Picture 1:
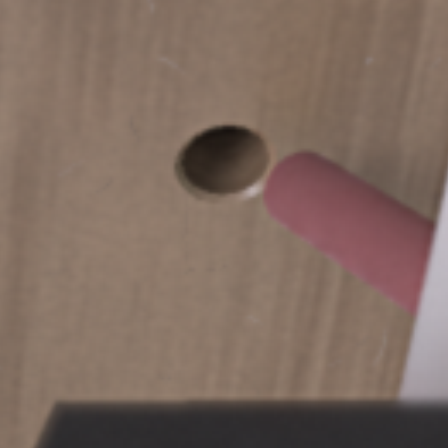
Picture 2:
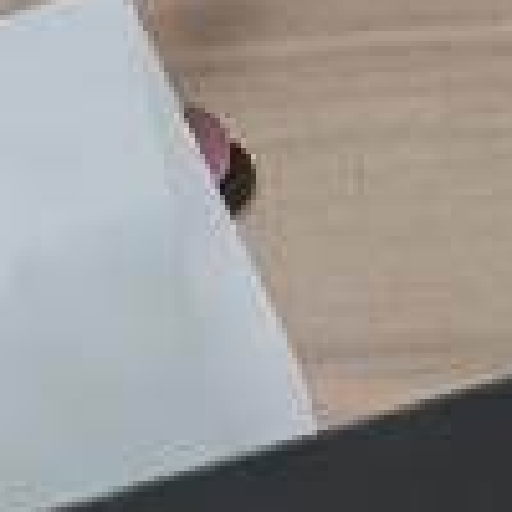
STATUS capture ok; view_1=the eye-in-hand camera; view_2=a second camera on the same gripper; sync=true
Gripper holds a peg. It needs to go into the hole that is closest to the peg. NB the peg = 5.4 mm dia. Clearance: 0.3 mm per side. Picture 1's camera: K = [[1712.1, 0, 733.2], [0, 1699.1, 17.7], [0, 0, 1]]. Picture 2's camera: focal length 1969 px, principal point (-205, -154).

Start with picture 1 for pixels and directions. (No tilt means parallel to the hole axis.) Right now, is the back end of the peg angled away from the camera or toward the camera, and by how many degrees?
Toward the camera, 15 degrees

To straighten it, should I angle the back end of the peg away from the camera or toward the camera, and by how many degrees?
Away from the camera, 15 degrees

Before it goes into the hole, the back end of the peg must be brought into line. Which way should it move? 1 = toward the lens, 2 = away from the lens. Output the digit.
2

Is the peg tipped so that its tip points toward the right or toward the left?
Its tip points toward the left.

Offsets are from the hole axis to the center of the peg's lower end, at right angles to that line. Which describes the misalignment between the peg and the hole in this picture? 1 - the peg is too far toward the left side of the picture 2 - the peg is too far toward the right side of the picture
2

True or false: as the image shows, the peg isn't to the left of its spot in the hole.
True
